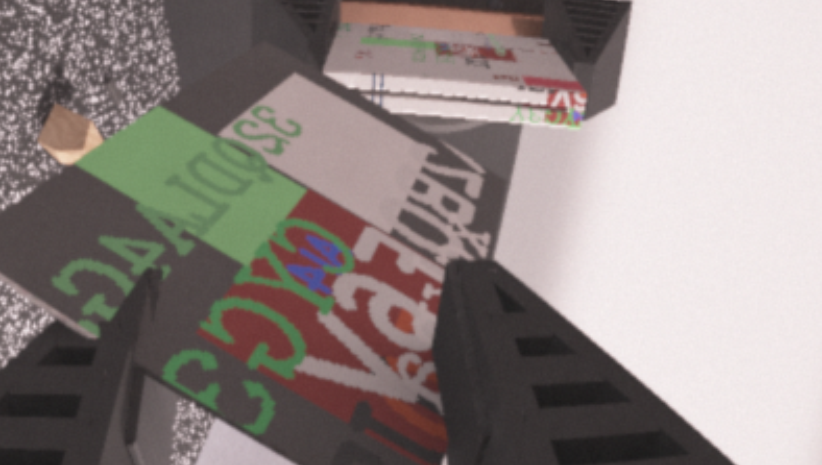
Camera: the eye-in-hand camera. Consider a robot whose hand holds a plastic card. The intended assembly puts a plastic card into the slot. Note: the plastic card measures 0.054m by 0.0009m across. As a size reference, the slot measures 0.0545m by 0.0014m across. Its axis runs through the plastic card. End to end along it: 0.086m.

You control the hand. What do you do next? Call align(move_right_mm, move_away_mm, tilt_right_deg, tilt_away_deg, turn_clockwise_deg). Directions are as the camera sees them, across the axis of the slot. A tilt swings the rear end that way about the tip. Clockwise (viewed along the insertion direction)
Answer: align(15.0, 8.8, 11, 2, -24)
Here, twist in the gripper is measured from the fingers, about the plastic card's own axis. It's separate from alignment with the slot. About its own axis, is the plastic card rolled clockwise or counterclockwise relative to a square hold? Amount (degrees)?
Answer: 26° clockwise
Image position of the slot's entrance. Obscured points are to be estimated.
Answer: (455, 98)
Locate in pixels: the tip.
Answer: (384, 109)
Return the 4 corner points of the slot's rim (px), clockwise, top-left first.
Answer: (342, 87), (565, 106), (564, 112), (342, 93)
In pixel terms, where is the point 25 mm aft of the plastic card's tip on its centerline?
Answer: (350, 155)
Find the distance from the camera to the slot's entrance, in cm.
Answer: 17.3 cm
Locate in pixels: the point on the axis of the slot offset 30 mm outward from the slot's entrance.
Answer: (464, 146)
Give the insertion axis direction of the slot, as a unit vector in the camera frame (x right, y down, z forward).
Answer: [0.14, -0.54, 0.83]
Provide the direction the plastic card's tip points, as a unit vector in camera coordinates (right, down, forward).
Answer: [0.33, -0.50, 0.80]
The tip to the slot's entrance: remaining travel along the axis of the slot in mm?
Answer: 30.7 mm
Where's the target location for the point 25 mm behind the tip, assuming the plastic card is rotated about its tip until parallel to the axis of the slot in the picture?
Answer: (380, 160)
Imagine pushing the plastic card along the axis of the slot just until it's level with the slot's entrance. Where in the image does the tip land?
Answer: (388, 66)
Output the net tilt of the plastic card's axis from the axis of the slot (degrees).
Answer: 11
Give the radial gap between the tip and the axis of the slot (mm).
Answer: 17.4
